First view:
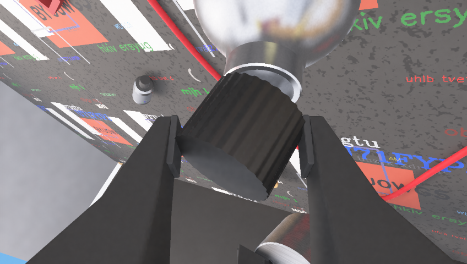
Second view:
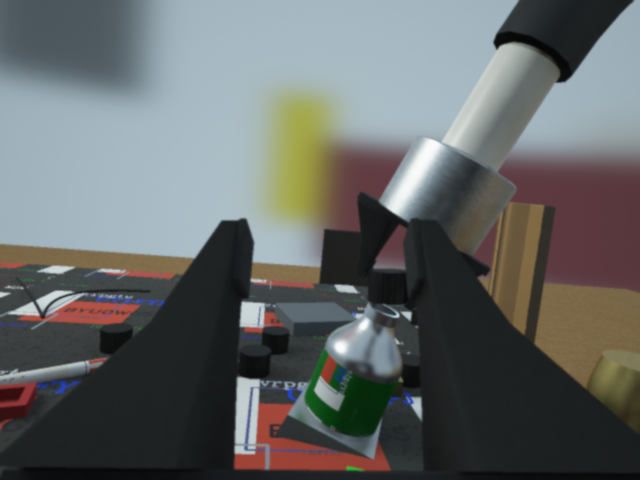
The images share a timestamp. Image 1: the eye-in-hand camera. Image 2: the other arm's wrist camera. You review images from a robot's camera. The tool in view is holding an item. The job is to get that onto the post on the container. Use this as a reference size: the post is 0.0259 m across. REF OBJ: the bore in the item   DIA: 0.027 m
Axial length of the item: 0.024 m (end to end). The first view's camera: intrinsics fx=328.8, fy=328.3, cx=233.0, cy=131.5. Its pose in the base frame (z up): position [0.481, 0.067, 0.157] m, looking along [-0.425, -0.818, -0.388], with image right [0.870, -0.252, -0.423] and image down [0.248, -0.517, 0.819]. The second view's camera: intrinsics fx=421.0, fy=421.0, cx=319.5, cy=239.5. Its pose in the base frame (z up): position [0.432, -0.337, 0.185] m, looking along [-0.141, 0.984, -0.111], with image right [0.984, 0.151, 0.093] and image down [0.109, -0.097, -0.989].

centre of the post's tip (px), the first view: (260, 91)
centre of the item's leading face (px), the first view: (259, 109)
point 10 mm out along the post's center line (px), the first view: (256, 117)
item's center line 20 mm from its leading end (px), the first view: (226, 160)
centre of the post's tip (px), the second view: (384, 309)
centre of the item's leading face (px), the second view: (388, 301)
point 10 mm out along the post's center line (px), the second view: (389, 297)
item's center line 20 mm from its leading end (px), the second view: (388, 275)
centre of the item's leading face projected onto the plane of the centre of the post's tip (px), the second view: (384, 309)
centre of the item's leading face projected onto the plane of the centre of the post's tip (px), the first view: (262, 91)

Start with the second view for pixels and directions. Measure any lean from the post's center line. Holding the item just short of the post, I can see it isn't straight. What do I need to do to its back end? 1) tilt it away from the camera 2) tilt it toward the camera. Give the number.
2

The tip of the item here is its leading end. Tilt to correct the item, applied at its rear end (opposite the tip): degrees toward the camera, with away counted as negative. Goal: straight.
3°

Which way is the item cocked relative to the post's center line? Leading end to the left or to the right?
right

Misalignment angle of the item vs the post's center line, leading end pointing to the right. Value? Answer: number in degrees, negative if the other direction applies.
21

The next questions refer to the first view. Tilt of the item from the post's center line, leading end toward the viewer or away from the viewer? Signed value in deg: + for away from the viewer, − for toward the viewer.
-1
